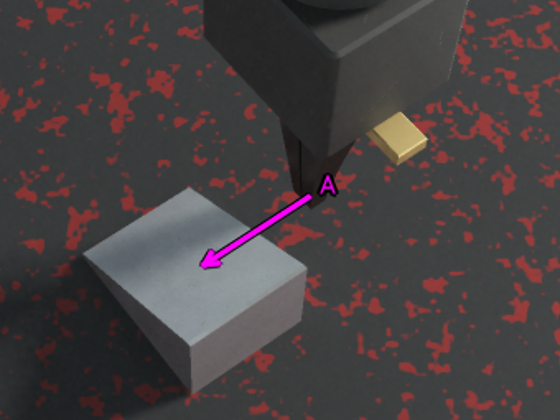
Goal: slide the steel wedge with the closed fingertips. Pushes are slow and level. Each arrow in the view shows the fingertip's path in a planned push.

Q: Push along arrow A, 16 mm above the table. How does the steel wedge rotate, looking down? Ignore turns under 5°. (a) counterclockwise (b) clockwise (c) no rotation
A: a
